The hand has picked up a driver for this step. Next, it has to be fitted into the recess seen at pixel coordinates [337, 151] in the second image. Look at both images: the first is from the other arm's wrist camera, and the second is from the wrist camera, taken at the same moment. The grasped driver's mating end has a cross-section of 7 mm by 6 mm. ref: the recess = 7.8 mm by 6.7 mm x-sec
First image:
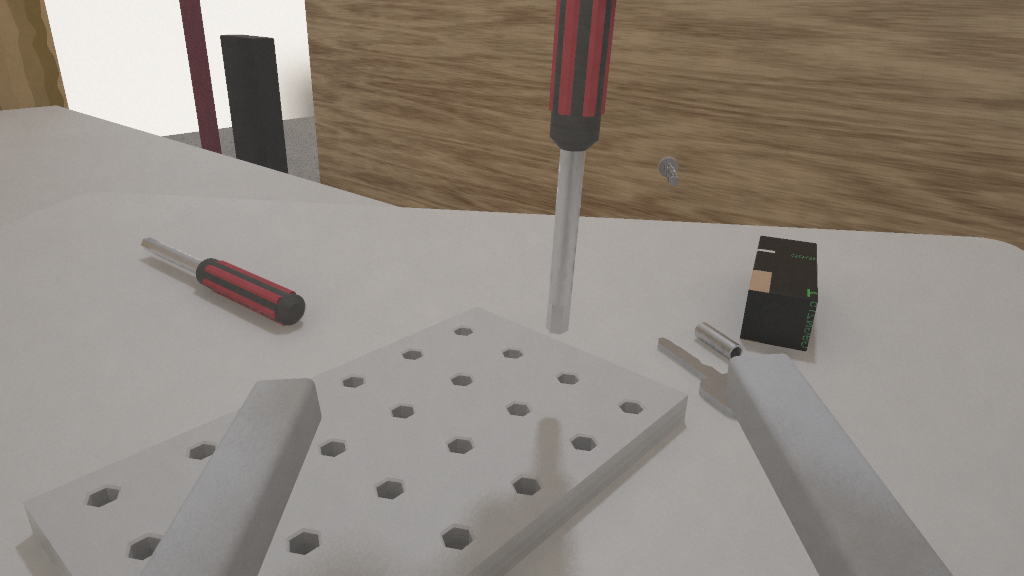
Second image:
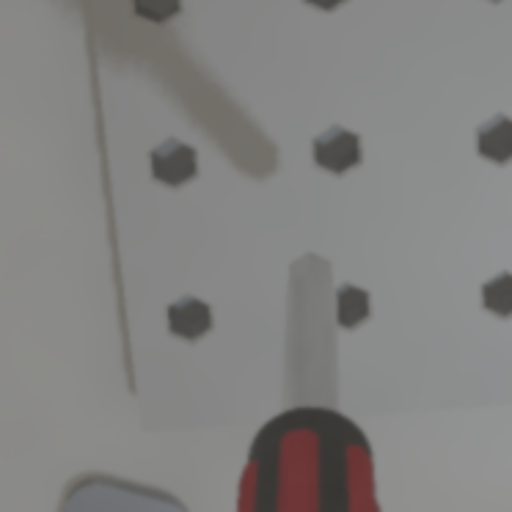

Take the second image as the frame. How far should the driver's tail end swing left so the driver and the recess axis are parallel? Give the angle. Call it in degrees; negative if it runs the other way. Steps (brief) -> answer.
Leading end at (311, 273)
50 mm back along its center line: (310, 425)
If it were straight, that would be at (324, 424)
The difference has a component of 13.7 px left
At about 8.91 px/mm, that's 13.7 / 8.91 = 1.5 mm
Its tail end leans asin(1.5 / 50) = 2° that way, so its leading end points right
Answer: -2

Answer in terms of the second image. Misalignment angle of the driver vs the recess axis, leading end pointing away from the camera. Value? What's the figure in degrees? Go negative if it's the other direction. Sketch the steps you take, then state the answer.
If it were straight, the driver would be seen about 20° from end-on
It's seen about 20° from end-on
Its tail end leans 20 - 20 = 0°
Answer: 0

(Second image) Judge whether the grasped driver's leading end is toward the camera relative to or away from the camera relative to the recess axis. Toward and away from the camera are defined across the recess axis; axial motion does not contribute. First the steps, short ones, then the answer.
The second image: leading end at (311, 273), recess at (337, 151)
The first image: leading end at (556, 330), recess at (518, 408)
Let g be the gap along the axis, d the offset away from the second image's camera, and s the offset to the right in the second image
s ≈ -6.1 mm
In the second image it looks 16.4 mm out along the axis: 0.27 g + 0.96 d + 0.04 s = 16.4
In the first image it looks 24.2 mm out along the axis: 0.83 g + 0.44 d + 0.33 s = 24.2
Solving: g = 26.3 mm, d = 9.9 mm
Answer: away
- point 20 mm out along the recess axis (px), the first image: (520, 353)
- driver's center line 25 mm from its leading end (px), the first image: (563, 254)
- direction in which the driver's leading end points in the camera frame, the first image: [-0.05, 0.91, 0.42]
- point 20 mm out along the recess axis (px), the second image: (343, 188)
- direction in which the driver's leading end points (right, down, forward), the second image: [0.02, -0.44, 0.90]
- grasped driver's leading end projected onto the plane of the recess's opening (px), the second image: (306, 217)
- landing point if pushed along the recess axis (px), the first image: (552, 402)

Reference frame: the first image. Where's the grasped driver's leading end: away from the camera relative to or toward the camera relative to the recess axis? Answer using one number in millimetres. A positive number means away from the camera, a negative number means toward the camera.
4.7

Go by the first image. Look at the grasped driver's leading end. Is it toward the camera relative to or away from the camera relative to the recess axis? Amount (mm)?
away, 4.7 mm
